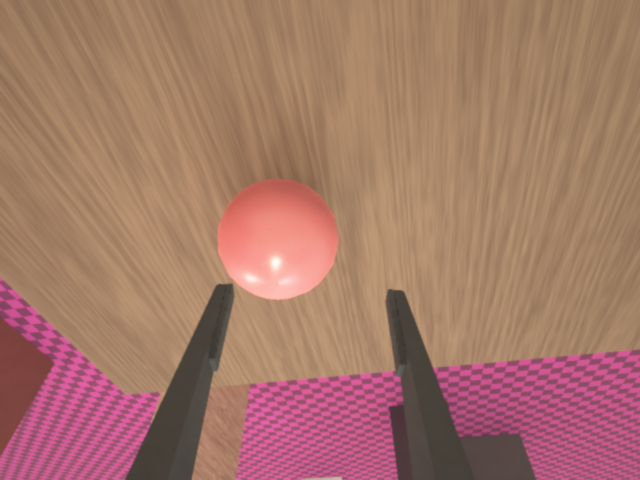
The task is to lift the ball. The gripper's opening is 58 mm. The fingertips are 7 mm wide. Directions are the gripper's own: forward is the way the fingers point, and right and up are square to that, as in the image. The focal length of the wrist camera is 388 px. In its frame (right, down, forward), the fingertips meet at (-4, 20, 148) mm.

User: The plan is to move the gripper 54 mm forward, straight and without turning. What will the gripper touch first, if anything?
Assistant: The ball

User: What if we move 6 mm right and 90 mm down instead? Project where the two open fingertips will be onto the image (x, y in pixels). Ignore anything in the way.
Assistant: (262, 401) and (371, 404)

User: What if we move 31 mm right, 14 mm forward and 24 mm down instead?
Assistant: (315, 303) and (443, 308)

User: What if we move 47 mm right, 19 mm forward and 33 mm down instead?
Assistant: (347, 308) and (468, 312)

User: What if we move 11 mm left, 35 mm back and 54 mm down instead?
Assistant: (205, 442) and (349, 446)

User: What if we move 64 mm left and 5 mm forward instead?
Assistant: (70, 274) and (221, 279)

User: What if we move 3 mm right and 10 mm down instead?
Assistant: (245, 307) and (390, 312)
